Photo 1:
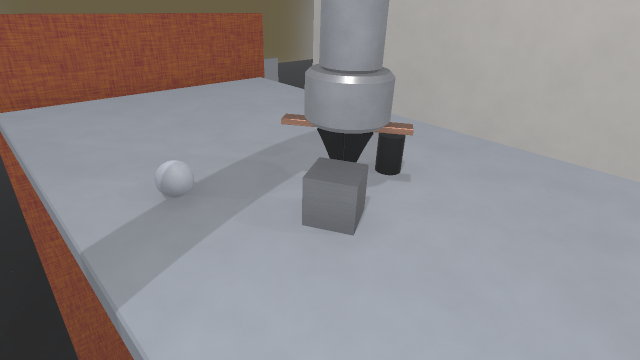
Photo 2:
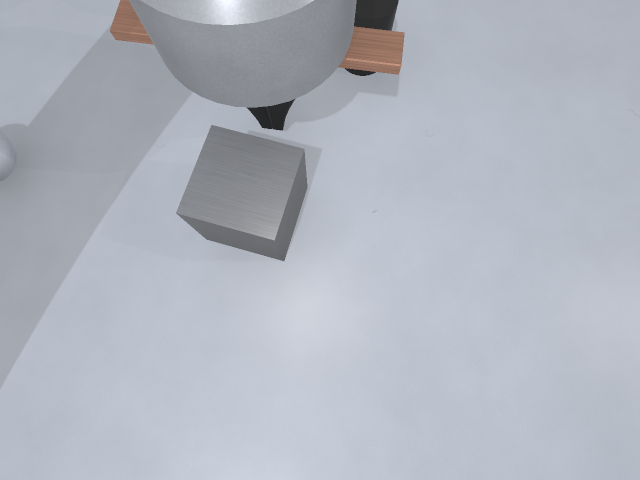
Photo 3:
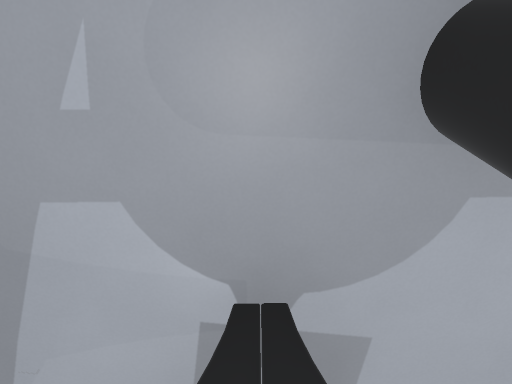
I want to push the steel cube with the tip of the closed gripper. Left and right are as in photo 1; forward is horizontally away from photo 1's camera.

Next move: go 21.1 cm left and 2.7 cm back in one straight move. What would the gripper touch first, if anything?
The ball
